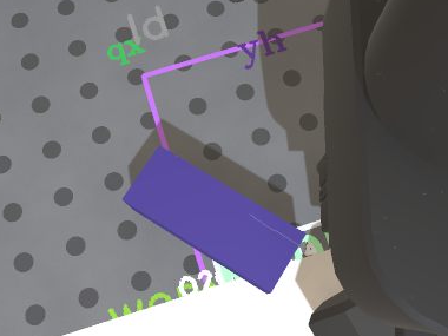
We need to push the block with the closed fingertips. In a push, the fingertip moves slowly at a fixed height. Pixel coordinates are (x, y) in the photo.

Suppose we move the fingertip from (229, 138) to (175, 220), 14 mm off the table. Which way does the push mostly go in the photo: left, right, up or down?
down

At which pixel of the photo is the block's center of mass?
(214, 221)

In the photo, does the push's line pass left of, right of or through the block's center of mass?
Left of it

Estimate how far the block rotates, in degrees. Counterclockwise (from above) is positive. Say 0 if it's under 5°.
47
